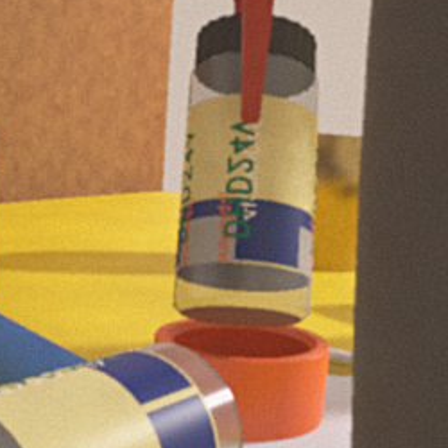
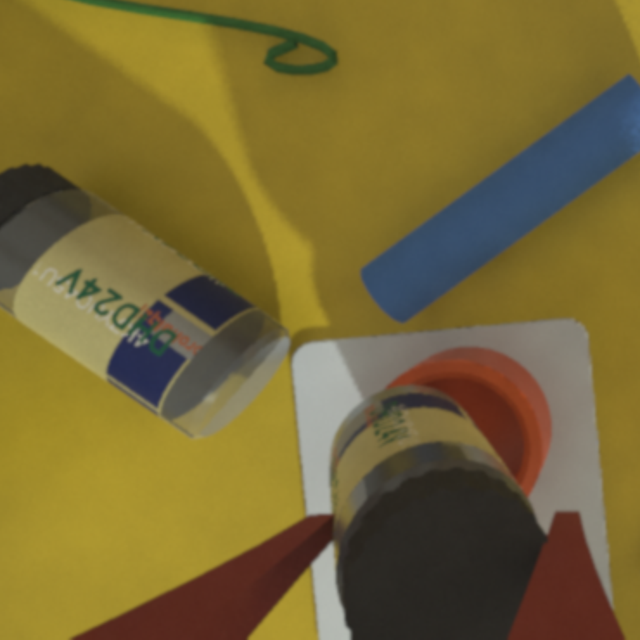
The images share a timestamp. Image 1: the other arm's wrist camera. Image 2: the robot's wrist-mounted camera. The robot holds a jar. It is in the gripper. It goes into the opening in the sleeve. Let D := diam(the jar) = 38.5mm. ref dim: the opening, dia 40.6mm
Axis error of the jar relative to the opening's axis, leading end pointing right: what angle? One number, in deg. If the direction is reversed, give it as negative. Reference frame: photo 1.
+1
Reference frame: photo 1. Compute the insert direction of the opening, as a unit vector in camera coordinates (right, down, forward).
[-0.06, 0.96, 0.28]
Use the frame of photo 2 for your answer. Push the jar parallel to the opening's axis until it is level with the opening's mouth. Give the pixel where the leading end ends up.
[413, 444]
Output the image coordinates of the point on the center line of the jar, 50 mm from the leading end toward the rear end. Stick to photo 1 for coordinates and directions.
[250, 148]
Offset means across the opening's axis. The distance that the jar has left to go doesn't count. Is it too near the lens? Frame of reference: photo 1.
Yes
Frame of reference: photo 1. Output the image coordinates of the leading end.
[240, 317]
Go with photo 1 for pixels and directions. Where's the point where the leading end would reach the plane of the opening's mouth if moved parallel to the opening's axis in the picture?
[238, 346]
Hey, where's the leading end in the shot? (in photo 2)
[404, 453]
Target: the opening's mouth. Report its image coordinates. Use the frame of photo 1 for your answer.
[242, 337]
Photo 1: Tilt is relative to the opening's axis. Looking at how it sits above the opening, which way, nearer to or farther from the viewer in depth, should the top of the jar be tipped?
Toward the viewer
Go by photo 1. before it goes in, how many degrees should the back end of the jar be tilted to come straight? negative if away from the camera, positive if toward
+22°
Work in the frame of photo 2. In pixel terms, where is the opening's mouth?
[451, 449]
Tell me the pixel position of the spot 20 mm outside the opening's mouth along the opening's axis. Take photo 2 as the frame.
[432, 471]
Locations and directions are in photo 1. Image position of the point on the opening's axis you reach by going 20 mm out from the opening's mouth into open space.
[246, 270]
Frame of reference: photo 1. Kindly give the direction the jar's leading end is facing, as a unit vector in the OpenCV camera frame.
[-0.07, 0.99, -0.10]
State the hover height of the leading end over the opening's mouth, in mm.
8.5 mm
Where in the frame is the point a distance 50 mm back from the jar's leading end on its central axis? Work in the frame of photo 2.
[428, 518]
